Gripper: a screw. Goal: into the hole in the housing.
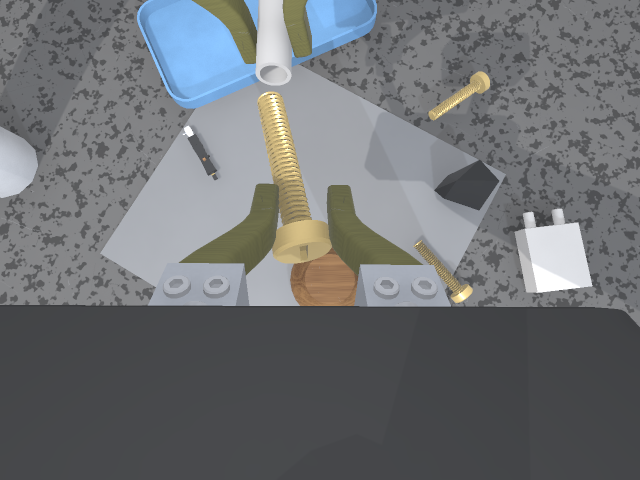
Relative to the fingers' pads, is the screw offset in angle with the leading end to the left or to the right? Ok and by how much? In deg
Left, 12°
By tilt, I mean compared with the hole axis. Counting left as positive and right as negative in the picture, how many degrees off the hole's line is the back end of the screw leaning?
-11°
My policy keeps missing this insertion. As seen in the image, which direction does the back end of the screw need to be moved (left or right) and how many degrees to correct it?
Left, 11 degrees
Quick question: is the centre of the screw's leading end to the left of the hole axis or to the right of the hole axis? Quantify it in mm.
Left, 1.0 mm
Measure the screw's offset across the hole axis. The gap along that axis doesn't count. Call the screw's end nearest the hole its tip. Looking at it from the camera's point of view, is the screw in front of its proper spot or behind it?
front
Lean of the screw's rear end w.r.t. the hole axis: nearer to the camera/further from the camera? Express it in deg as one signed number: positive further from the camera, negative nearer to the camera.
-12
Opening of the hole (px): (273, 74)
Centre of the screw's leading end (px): (270, 100)
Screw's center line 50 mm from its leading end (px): (296, 219)
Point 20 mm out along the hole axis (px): (272, 122)
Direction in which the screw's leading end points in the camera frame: [-0.22, -0.91, 0.36]
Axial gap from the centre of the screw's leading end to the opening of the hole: 12.8 mm
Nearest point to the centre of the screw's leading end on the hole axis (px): (272, 104)
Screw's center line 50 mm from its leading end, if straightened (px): (265, 231)
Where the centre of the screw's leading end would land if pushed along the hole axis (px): (271, 70)
